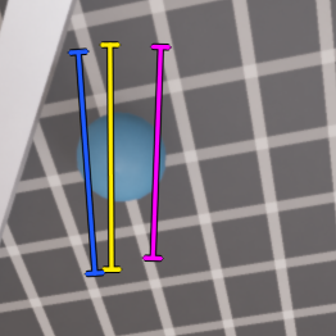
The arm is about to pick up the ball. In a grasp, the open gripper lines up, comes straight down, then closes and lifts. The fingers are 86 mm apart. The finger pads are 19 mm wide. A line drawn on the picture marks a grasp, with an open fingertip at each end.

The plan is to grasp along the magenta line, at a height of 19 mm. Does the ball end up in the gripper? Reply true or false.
true
